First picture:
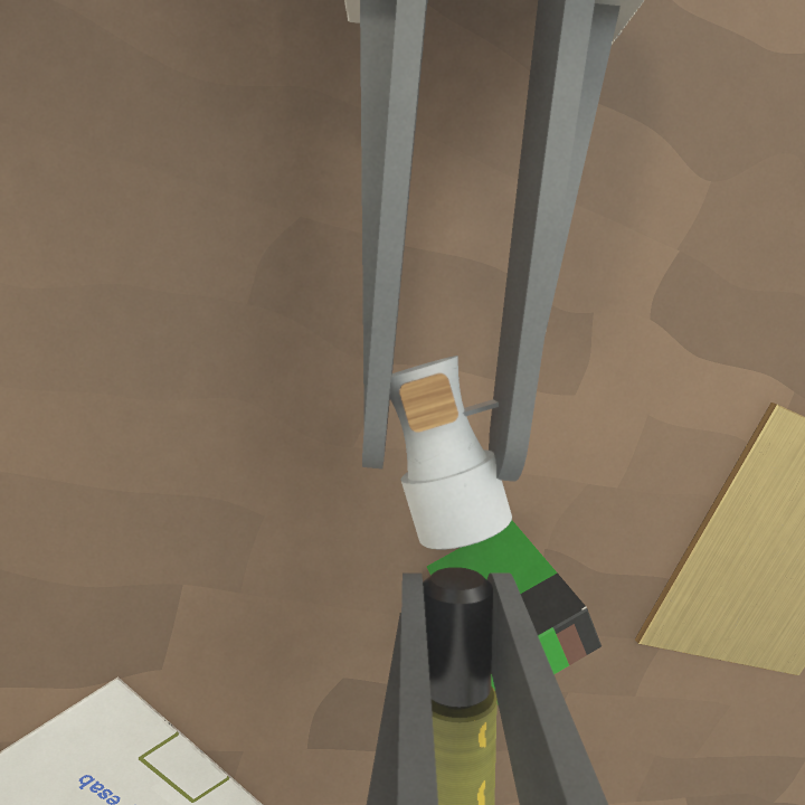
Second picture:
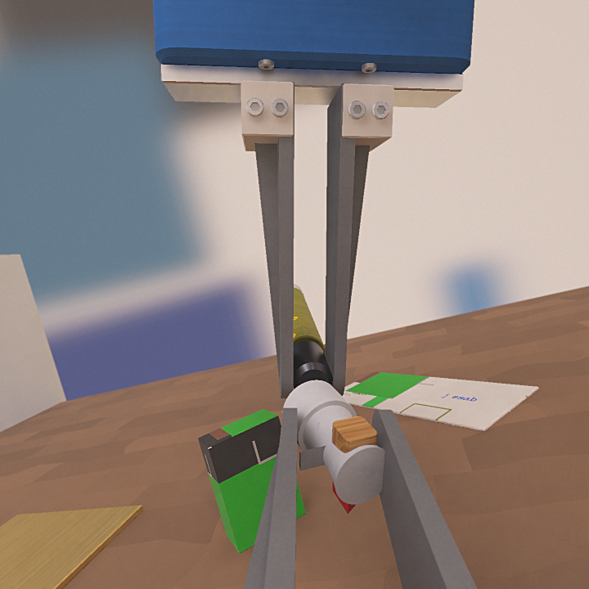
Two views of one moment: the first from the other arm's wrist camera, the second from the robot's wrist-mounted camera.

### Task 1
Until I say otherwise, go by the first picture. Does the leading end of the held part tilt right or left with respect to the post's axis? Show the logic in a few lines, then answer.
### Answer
Leading end at (465, 528)
30 mm back along its center line: (428, 402)
If it were straight, that would be at (467, 397)
The difference has a component of 39.1 px left
At about 4.54 px/mm, that's 39.1 / 4.54 = 8.6 mm
Its back end leans asin(8.6 / 30) = 17° that way, so its leading end points right
So: Right
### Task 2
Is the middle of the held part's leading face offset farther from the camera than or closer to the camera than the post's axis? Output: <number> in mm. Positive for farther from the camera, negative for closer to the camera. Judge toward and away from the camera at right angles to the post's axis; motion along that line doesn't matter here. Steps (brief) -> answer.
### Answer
The first picture: leading end at (465, 528), post at (457, 578)
The second picture: leading end at (310, 407), post at (313, 383)
Let g be the gap along the axis, d the offset away from the first picture's camera, and s the offset to the right in the first picture
s ≈ 1.7 mm
In the first picture it looks 10.8 mm out along the axis: 0.91 g + 0.41 d = 10.8
In the second picture it looks 7.8 mm out along the axis: 0.46 g + 0.83 d - 0.32 s = 7.8
Solving: g = 9.8 mm, d = 4.6 mm
So: 4.6
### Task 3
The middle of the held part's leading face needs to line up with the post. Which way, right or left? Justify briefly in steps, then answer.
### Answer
Leading end at (465, 528), post at (457, 578)
Gap along the axis ≈ 9.8 mm
Pushed straight on, it lands at (464, 569)
Its miss has a component of 7.4 px right
Scale that way ≈ 4.47 px/mm
Offset = 7.4 / 4.47 = 1.7 mm
So: Left
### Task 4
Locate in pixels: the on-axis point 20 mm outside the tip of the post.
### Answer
(458, 490)
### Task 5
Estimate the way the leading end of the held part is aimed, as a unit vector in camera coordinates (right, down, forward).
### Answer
[0.29, 0.95, 0.09]
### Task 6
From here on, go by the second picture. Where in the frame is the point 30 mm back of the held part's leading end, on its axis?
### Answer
(350, 458)
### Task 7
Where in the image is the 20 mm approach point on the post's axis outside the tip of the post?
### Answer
(320, 410)
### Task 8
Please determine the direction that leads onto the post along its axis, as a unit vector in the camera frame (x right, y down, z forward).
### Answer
[-0.08, -0.25, 0.97]
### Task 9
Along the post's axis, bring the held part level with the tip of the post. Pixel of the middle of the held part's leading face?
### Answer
(307, 394)
